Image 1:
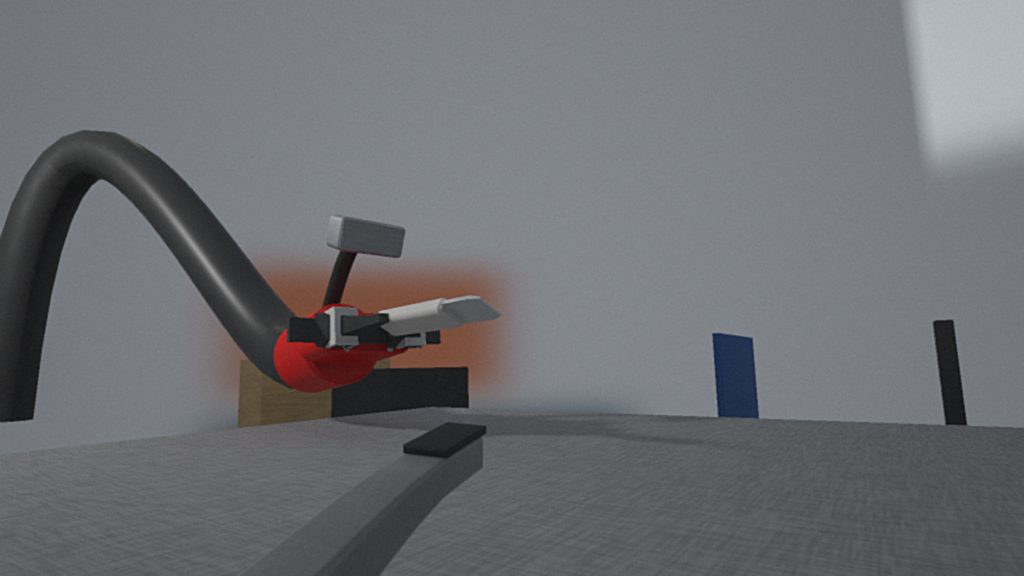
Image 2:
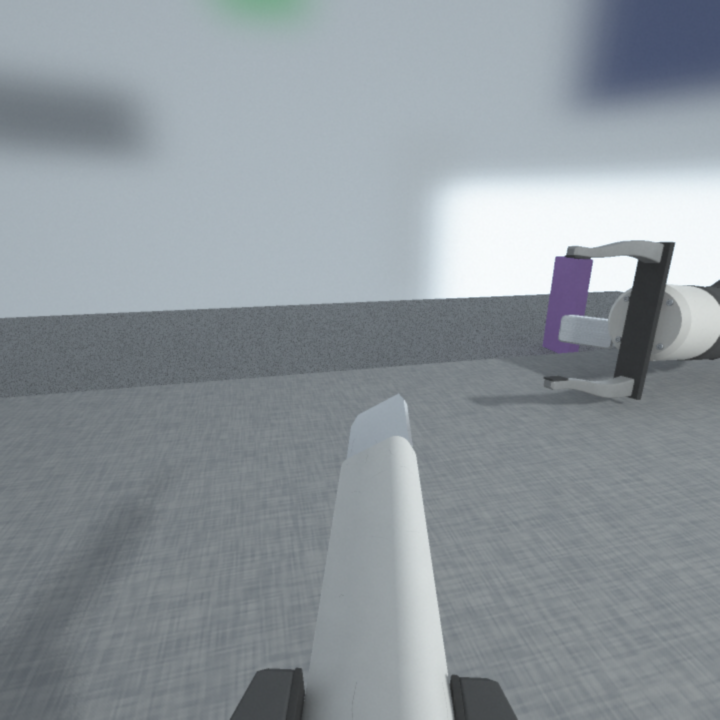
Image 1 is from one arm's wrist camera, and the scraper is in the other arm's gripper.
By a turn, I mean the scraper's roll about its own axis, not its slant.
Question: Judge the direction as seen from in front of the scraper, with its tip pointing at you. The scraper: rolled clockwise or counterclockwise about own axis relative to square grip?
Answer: clockwise

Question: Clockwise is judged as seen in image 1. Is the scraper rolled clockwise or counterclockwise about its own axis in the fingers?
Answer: clockwise
